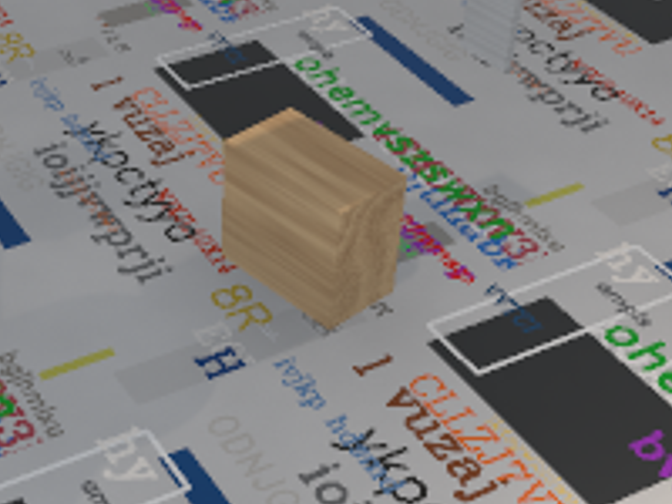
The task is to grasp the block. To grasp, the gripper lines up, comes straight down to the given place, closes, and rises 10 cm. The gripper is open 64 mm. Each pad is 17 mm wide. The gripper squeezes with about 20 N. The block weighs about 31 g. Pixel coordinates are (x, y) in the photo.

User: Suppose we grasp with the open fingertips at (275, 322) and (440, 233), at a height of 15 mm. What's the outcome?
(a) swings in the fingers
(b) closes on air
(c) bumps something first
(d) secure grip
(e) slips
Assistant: d
